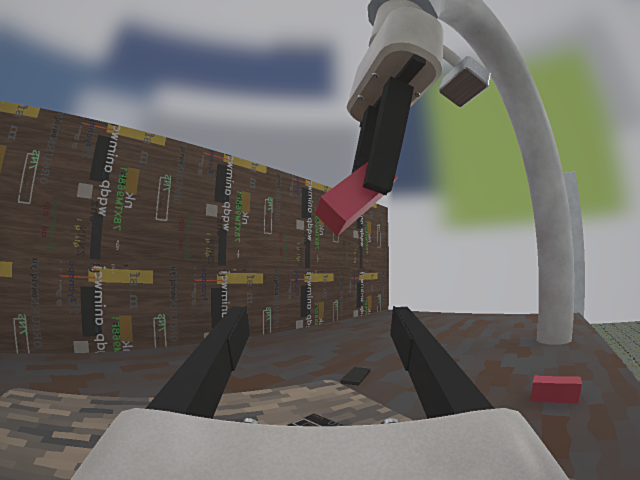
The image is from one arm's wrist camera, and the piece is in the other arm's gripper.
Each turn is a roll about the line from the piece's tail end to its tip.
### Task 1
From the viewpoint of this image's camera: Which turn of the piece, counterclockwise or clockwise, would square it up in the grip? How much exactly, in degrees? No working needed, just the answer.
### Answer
clockwise, 14°

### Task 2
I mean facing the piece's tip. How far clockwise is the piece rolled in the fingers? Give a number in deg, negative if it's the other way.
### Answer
-14
